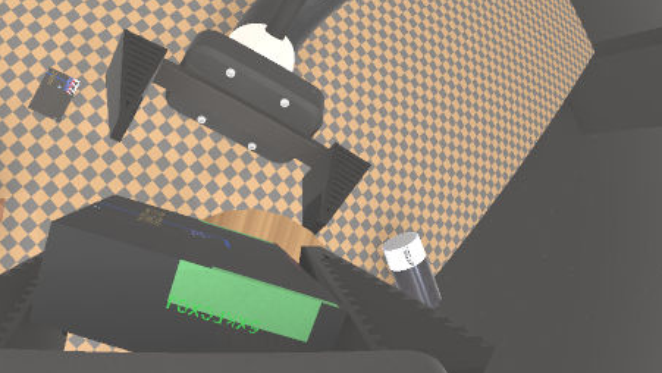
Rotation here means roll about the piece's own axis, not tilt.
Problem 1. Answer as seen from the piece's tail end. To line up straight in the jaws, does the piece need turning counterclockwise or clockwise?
counterclockwise
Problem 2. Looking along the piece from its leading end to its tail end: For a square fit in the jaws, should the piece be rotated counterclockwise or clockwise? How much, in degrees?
clockwise, 17°
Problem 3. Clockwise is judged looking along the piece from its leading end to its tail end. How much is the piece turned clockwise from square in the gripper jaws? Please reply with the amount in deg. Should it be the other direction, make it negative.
-17
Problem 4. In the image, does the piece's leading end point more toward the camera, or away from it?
away
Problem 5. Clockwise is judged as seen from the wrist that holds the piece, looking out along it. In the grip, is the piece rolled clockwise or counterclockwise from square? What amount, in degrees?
clockwise, 17°
